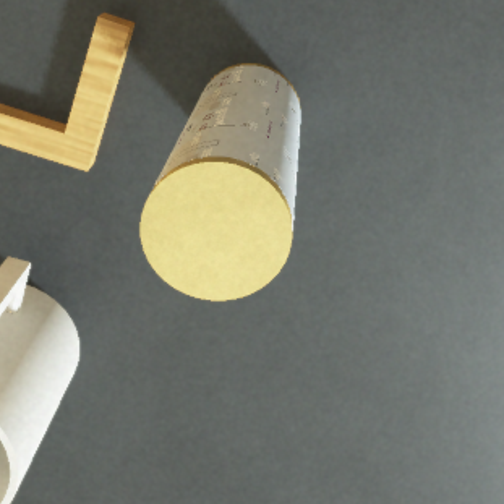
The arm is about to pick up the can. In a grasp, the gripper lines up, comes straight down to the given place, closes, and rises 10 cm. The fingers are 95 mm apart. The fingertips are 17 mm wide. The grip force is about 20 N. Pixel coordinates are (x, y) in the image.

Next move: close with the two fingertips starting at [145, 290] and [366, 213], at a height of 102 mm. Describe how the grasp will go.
A finger catches its edge, and pushes it aside.
